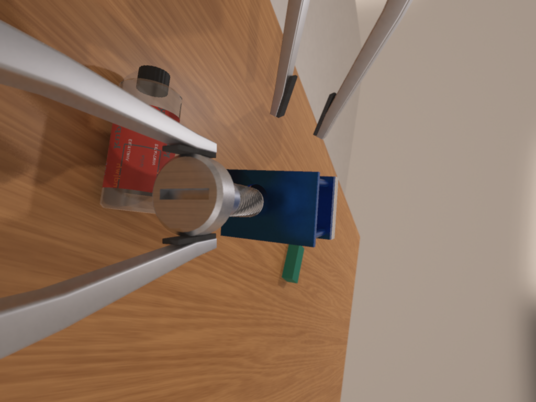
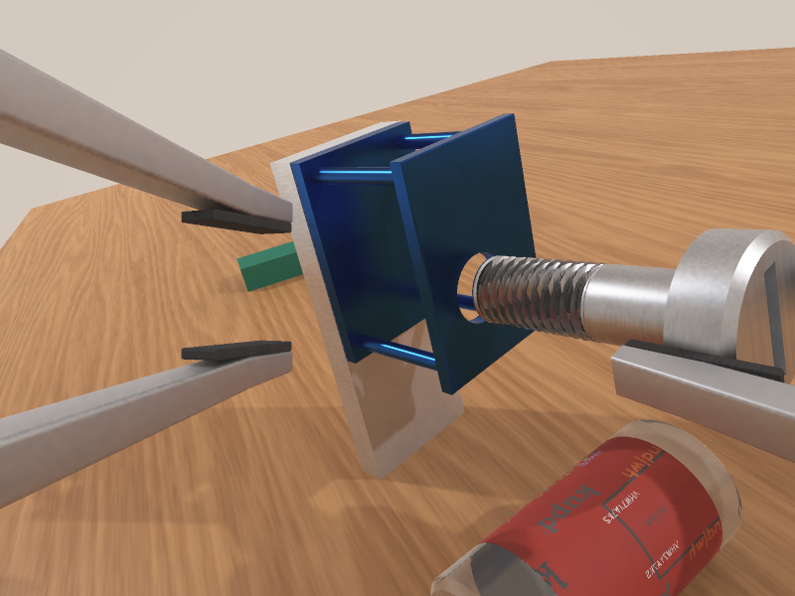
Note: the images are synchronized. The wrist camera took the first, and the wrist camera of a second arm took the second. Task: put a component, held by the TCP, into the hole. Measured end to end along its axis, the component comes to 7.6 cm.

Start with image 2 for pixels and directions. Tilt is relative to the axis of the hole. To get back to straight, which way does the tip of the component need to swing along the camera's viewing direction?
Toward the camera
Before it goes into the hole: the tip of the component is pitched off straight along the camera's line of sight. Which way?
Away from the lens
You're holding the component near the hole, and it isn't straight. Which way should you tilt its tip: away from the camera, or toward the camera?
toward
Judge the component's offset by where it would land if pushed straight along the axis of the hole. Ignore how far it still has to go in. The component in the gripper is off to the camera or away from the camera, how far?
Away from the camera, 2.2 mm.
